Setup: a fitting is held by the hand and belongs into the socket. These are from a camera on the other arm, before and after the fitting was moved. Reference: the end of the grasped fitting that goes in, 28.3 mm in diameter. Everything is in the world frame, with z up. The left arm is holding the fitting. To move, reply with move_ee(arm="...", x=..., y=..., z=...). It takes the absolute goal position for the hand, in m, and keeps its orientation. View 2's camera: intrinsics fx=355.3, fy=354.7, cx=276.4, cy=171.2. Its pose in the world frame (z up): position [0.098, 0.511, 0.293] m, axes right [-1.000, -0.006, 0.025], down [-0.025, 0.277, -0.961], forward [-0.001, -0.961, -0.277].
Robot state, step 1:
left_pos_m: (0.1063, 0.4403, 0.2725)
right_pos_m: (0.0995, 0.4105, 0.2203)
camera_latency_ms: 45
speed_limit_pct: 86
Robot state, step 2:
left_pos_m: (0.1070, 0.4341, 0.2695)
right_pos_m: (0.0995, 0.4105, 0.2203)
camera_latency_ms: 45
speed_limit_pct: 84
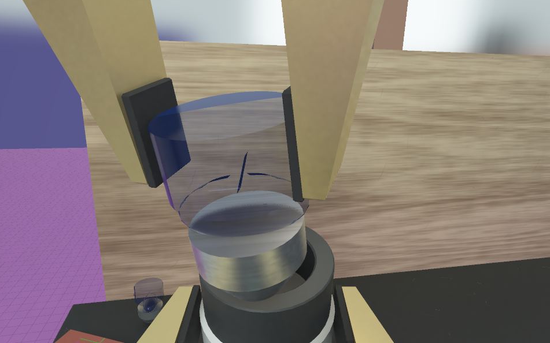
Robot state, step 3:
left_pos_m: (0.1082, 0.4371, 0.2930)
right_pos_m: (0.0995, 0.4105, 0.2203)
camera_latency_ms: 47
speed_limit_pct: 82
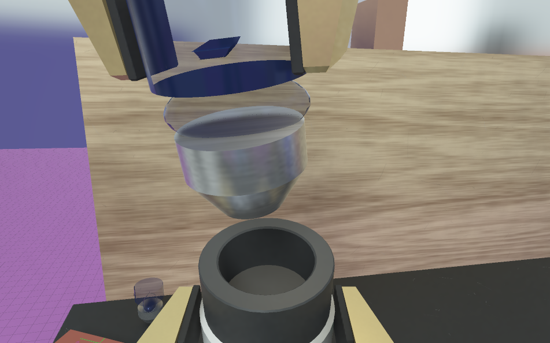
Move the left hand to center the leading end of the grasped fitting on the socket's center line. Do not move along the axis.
move_ee(arm="left", x=0.1054, y=0.4287, z=0.2949)

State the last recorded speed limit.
82%

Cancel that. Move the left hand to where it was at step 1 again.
move_ee(arm="left", x=0.1063, y=0.4403, z=0.2725)
